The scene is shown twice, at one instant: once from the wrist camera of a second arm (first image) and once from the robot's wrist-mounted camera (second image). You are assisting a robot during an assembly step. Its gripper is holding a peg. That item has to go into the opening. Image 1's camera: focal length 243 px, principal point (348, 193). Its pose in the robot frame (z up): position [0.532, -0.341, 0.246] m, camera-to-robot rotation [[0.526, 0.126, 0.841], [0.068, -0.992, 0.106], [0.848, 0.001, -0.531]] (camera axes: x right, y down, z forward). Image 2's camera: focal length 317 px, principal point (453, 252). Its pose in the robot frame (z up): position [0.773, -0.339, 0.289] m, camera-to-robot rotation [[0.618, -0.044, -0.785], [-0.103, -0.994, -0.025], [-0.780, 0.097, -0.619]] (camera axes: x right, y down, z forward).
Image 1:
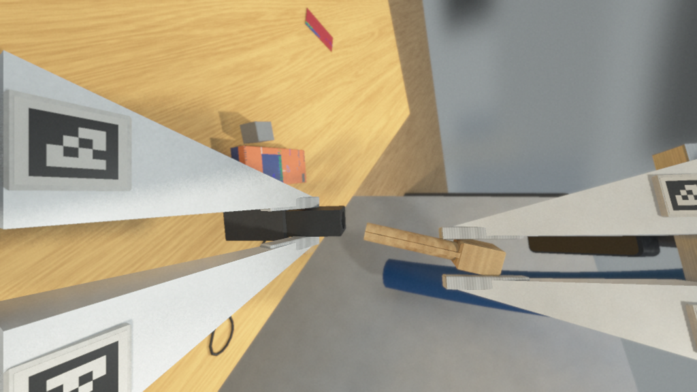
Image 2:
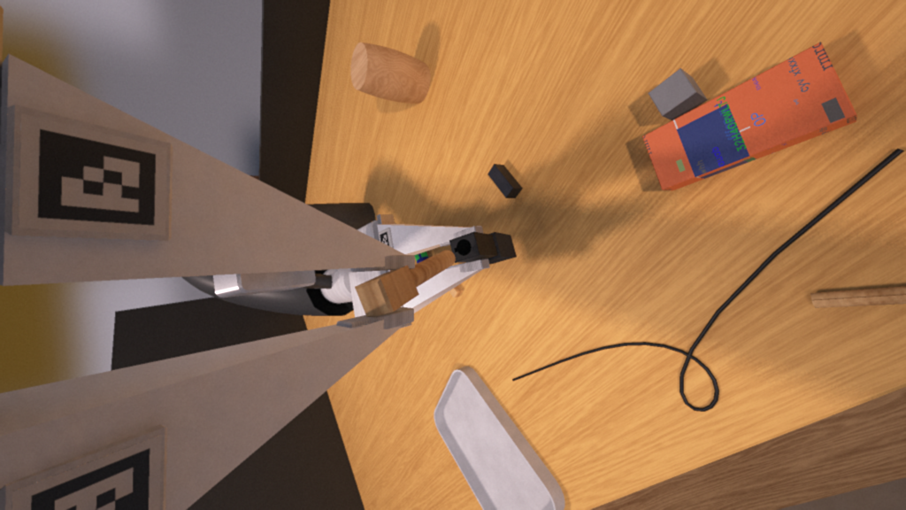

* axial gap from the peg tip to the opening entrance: 11.7 mm

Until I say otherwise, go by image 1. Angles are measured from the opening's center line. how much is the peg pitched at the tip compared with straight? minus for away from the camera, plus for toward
+3°

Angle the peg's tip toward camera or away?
away
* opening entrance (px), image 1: (343, 220)
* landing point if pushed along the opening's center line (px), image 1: (342, 231)
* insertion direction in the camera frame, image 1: [-0.99, 0.03, 0.14]

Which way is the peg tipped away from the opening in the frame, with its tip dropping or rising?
rising
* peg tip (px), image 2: (447, 258)

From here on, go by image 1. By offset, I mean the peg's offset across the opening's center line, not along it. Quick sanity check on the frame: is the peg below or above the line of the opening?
Below

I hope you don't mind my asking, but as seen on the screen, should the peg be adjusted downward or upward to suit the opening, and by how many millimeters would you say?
Upward, 5.7 mm
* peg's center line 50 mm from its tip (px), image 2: (393, 288)
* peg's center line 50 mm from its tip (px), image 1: (468, 254)
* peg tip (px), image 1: (365, 231)
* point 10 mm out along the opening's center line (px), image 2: (455, 246)

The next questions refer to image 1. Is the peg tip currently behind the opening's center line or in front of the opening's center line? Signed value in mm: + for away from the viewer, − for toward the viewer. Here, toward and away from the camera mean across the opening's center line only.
-4.1
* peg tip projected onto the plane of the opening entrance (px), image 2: (457, 258)
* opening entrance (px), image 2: (463, 247)
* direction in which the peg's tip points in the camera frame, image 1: [-0.97, -0.20, 0.11]

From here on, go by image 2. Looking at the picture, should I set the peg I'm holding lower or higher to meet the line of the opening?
higher

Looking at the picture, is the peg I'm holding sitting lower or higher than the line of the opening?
lower

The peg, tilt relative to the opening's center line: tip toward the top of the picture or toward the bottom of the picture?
up

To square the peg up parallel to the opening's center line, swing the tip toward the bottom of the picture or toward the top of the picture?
down
